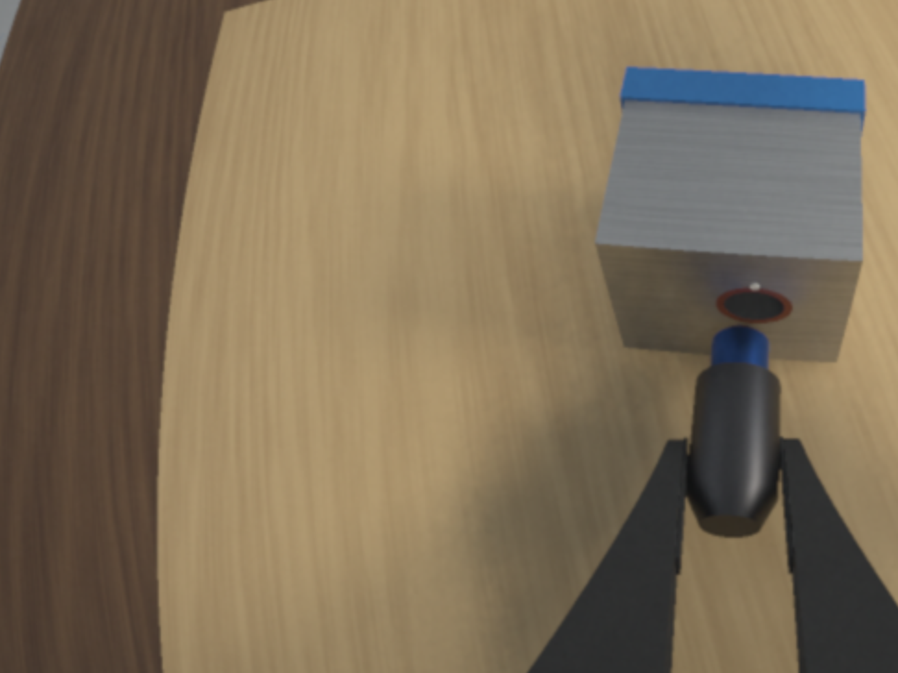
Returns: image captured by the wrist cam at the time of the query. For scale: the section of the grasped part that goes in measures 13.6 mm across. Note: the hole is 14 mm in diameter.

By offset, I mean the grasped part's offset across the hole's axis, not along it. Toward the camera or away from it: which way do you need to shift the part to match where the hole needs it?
Toward
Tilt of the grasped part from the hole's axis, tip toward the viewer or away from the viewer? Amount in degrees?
10° away
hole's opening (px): (754,306)
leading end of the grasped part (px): (740,336)
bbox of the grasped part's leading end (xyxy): [721, 324, 760, 347]
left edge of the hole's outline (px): (723,303)
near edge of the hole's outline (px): (755,291)
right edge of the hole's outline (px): (784,308)
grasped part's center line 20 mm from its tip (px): (737,407)
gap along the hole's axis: 3 mm
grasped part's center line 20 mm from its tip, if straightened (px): (734,414)
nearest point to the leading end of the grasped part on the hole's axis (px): (753,317)
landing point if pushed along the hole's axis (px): (741,325)
